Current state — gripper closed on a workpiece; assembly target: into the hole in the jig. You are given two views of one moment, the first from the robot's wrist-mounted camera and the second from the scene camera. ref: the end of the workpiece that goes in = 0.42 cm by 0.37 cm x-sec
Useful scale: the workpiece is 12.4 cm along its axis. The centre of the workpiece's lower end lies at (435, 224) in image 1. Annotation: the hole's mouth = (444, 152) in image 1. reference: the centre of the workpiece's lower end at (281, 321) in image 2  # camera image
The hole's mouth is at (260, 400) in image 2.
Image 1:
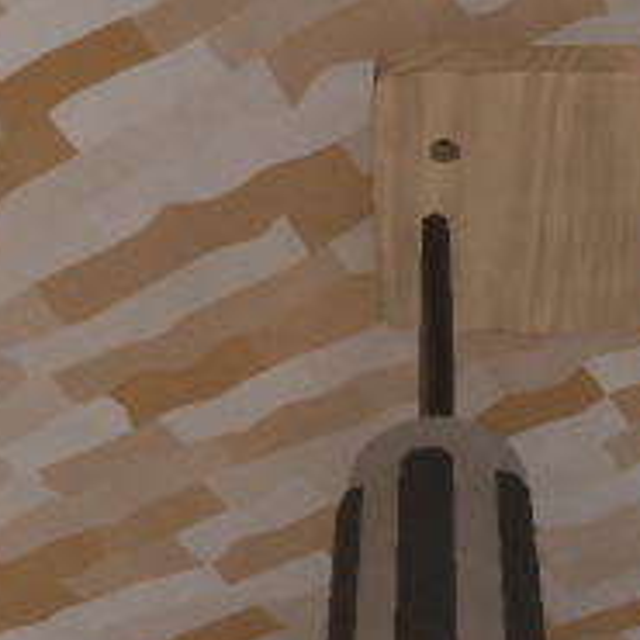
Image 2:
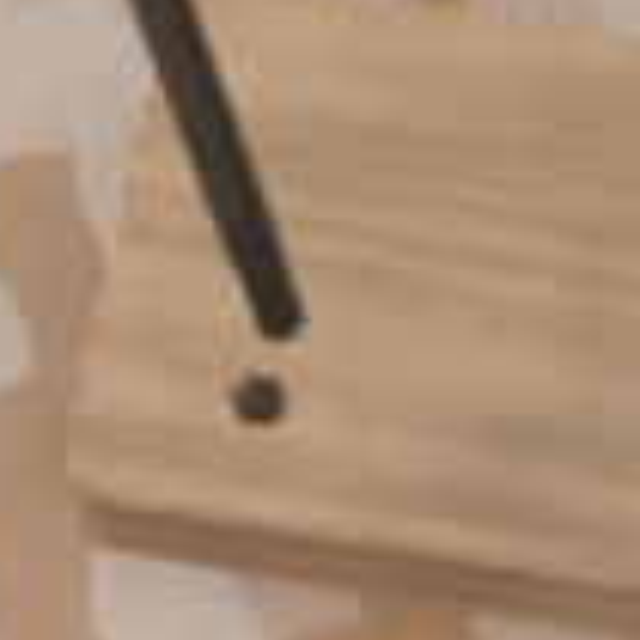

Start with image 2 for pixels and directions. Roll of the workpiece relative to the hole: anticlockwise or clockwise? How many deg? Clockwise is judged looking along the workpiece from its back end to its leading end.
Hard to tell from this view: somewhere between 13° clockwise and 15° anticlockwise. I'd look again from closer, or from another side.
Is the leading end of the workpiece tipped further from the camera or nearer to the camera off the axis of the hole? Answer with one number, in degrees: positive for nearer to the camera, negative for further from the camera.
3
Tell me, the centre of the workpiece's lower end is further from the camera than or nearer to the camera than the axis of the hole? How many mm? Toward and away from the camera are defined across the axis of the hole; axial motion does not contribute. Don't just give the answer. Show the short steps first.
Image 2: leading end at (281, 321), hole at (260, 400)
Image 1: leading end at (435, 224), hole at (444, 152)
Let g be the gap along the axis, d the offset away from image 2's camera, and s the offset to the right in image 2
s ≈ 1.6 mm
In image 2 it looks 5.9 mm out along the axis: 0.48 g + 0.88 d = 5.9
In image 1 it looks 10.2 mm out along the axis: 0.58 g - 0.15 d + 0.8 s = 10.2
Solving: g = 15.0 mm, d = -1.5 mm
=> Nearer, 1.5 mm
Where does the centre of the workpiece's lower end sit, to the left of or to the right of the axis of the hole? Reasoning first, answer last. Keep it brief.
Leading end at (281, 321), hole at (260, 400)
Gap along the axis ≈ 15.1 mm
Pushed straight in, it lands at (281, 418)
Its miss has a component of 20.7 px to the right
Scale that way ≈ 13.21 px/mm
Offset = 20.7 / 13.21 = 1.6 mm
=> Right
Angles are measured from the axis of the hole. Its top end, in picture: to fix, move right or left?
right
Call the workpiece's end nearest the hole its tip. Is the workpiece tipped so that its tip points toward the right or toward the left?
Its tip points toward the right.
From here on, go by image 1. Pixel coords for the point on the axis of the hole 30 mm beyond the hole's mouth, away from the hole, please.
(443, 282)
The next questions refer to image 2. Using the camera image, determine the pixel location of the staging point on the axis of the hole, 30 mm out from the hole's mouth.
(260, 203)
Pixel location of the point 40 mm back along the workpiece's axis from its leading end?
(170, 27)
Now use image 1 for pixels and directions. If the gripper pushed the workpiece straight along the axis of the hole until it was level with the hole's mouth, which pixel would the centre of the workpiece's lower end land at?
(435, 162)
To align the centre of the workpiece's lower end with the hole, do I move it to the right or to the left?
Right
